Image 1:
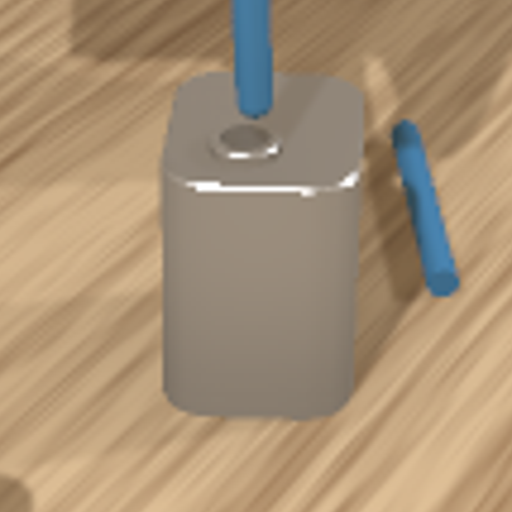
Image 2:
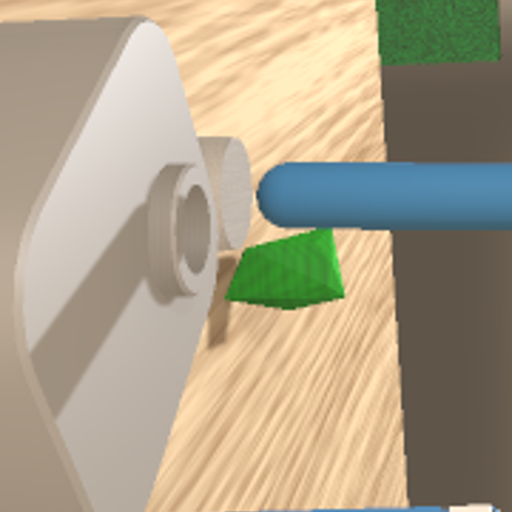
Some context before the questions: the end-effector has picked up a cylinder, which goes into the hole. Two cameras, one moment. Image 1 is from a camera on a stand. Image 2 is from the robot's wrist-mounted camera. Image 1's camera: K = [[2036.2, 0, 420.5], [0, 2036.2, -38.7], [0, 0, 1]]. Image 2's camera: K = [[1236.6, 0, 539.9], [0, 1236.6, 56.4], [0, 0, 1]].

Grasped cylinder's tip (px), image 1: (255, 116)
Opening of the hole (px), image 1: (245, 137)
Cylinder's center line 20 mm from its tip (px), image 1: (251, 25)
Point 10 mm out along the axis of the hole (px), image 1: (245, 93)
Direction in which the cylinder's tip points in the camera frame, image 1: [0.00, 0.90, 0.43]
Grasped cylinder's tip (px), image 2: (257, 195)
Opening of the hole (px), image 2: (196, 229)
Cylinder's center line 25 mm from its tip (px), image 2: (486, 196)
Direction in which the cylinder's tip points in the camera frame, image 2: [-1.00, -0.01, 0.02]
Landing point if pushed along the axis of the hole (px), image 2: (198, 197)
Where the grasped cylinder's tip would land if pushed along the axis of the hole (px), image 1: (255, 145)

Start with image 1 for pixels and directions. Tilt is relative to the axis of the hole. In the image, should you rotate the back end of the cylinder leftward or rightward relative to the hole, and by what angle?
Rightward, 3°

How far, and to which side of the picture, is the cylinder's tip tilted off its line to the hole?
3° to the right

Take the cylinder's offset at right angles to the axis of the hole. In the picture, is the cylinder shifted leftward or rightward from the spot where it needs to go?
It's shifted rightward.

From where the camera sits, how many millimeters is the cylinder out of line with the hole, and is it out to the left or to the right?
2.0 mm, to the right

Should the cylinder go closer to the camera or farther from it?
Farther

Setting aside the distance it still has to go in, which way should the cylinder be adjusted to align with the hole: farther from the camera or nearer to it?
Farther
